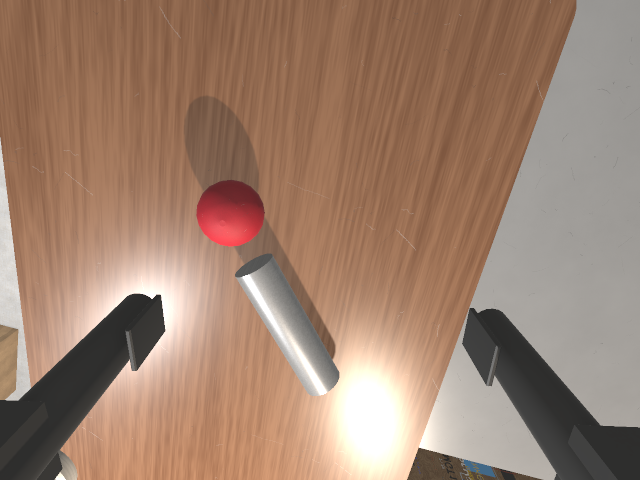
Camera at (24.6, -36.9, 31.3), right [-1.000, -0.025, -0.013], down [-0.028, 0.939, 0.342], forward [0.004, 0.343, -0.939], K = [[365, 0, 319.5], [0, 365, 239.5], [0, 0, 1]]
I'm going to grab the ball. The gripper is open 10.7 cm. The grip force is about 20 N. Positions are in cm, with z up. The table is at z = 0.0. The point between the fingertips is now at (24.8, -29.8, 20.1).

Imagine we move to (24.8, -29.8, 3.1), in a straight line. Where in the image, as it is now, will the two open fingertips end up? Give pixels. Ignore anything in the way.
(252, 199) and (388, 205)

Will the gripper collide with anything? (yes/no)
yes

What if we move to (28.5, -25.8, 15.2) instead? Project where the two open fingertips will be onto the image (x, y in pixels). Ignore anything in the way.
(140, 327) and (346, 336)

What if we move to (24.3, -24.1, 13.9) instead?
(230, 342) and (418, 350)

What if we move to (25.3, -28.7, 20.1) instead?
(153, 338) and (446, 350)

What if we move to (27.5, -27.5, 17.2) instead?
(137, 320) and (374, 330)

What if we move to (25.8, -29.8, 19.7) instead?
(140, 306) and (433, 319)

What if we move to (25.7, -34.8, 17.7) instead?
(148, 159) and (437, 172)

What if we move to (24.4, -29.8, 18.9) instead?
(186, 296) and (463, 308)

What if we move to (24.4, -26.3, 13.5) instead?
(226, 304) and (418, 313)
